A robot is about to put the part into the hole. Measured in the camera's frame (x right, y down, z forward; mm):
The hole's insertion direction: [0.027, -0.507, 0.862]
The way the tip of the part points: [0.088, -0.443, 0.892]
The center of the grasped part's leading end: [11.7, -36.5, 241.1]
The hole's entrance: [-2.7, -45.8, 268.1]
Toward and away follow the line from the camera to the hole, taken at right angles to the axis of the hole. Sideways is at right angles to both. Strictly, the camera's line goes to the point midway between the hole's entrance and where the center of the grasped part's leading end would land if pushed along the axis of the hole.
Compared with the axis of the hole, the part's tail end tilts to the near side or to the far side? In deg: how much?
4° to the near side

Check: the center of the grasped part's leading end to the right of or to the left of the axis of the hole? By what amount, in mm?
15.0 mm right

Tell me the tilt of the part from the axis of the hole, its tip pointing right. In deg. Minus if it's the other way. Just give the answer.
4

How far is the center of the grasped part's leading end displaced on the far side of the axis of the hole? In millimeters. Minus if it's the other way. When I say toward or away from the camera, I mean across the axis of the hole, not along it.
-6.0
